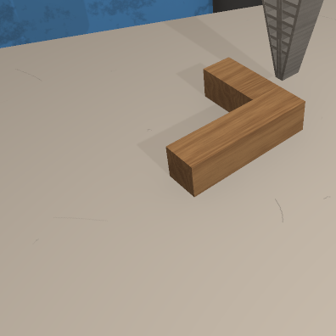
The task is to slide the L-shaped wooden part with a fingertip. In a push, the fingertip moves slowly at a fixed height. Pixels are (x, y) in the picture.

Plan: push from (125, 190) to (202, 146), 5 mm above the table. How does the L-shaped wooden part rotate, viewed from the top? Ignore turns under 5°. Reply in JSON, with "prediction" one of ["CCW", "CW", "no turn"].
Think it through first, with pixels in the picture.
In the picture, it goes mostly right.
The center of mass is at (240, 119). Projected to the push's height, it's at (240, 126).
The push's line passes through the center of mass.
Pushing right, through the center of mass, slides it with almost no turn.
Answer: {"prediction": "no turn"}
